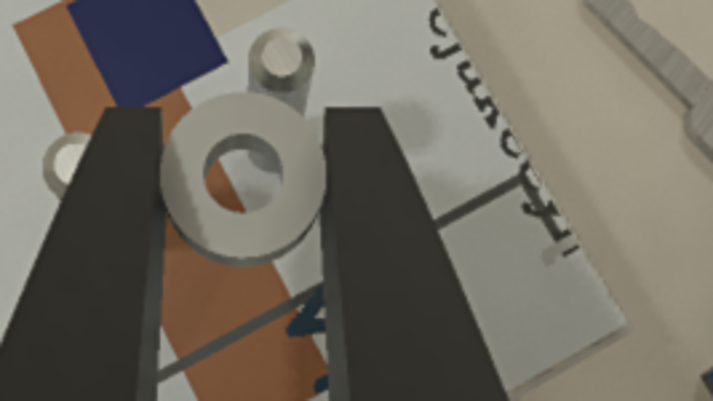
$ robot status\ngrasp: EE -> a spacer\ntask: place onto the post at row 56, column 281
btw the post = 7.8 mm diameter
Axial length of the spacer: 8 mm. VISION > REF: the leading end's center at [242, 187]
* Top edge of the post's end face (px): [281, 37]
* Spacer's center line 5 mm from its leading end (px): [243, 178]
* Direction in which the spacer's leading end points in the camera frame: [-0.01, 0.33, 0.94]
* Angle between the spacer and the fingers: 54.7°
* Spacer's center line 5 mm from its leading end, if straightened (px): [242, 179]
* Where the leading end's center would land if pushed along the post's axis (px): [242, 195]
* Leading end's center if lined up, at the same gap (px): [283, 43]
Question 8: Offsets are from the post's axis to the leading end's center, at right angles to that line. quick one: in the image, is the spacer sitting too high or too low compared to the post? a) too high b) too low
b
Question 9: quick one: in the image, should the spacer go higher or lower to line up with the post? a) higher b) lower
a
